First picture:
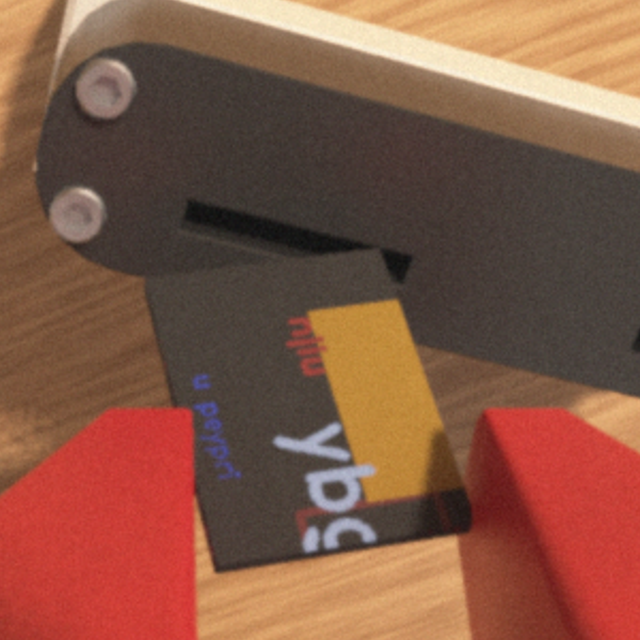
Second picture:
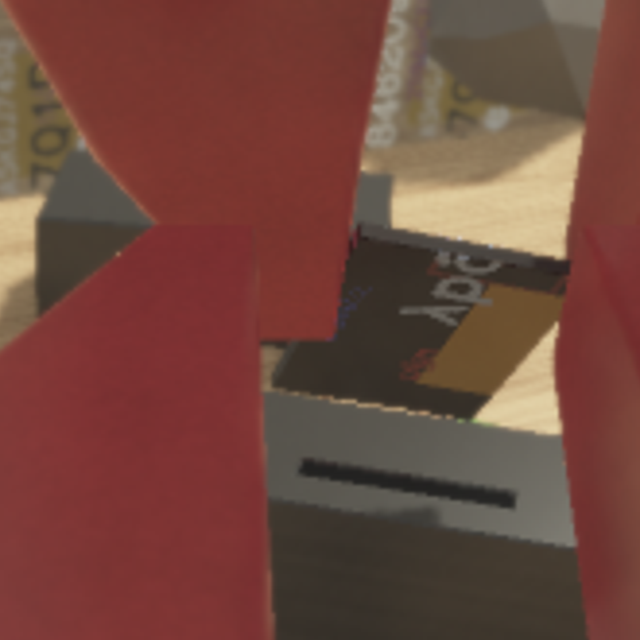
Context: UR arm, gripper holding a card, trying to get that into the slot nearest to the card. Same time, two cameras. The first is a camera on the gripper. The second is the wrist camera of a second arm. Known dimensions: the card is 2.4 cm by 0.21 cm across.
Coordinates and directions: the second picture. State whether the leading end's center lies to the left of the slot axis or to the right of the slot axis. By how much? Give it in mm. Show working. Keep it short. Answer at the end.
Leading end at (372, 397), slot at (405, 482)
Gap along the axis ≈ 10.8 mm
Pushed straight in, it lands at (364, 476)
Its miss has a component of 41.4 px to the left
Scale that way ≈ 8.57 px/mm
Offset = 41.4 / 8.57 = 4.8 mm
Answer: 4.8 mm left

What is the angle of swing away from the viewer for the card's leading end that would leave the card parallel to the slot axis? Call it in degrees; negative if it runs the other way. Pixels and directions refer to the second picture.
-30

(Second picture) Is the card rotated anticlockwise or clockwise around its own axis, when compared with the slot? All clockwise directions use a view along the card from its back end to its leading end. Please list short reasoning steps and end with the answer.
Across its leading end, its midline runs from (271, 381) to (471, 413)
Matched to the slot, that would run from (275, 358) to (468, 436)
So it's rolled about 15° anticlockwise
Answer: Anticlockwise

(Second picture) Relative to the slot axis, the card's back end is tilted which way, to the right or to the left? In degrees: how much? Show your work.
Leading end at (372, 397)
30 mm back along its center line: (470, 261)
If it were straight, that would be at (397, 152)
The difference has a component of 83.4 px to the right
At about 9.93 px/mm, that's 83.4 / 9.93 = 8.4 mm
Its back end leans asin(8.4 / 30) = 16° that way, so its leading end points to the left
Answer: 16 degrees right
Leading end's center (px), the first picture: (262, 268)
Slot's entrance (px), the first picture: (297, 244)
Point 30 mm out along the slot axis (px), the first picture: (331, 355)
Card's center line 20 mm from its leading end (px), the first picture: (312, 436)
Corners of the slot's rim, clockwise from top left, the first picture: (188, 201), (413, 258), (403, 286), (180, 231)
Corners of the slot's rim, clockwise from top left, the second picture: (302, 458), (514, 492), (512, 507), (297, 473)
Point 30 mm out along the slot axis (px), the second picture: (432, 251)
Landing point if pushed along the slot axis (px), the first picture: (254, 234)
